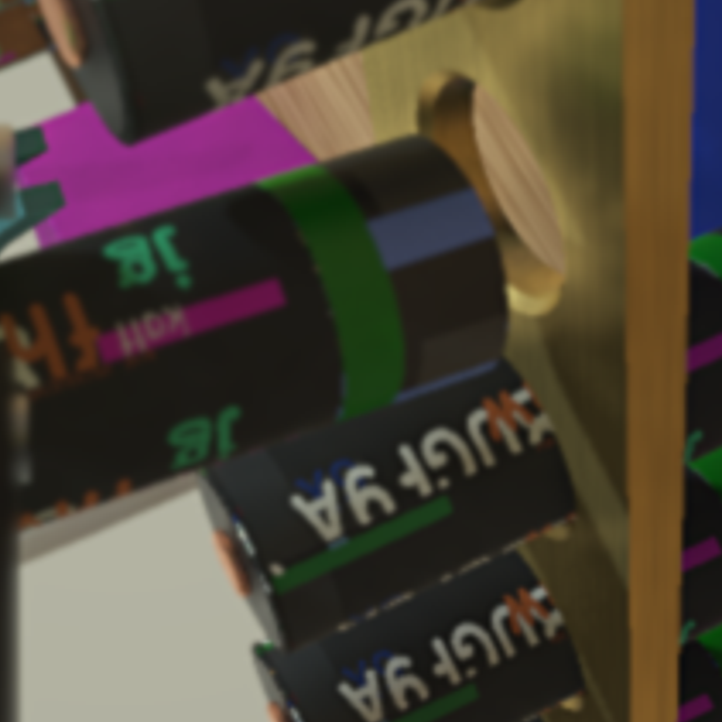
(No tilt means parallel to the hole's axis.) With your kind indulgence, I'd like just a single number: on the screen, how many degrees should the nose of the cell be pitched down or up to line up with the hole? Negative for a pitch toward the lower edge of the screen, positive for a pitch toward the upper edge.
+5.4°
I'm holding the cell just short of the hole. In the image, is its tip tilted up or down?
Down
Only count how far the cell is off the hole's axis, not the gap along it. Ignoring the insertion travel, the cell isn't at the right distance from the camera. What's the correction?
Move it farther from the camera.
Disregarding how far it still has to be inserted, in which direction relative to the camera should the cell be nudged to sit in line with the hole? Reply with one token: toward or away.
away
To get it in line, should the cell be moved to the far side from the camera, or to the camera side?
To the far side from the camera, 5.9 mm.
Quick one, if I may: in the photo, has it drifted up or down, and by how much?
Down, 3.2 mm
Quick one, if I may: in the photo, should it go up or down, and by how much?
Up, 3.2 mm
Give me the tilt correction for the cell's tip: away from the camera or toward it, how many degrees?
Toward the camera, 3.5°
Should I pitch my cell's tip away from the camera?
No.
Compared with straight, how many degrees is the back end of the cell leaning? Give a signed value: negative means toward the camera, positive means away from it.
-3.5°
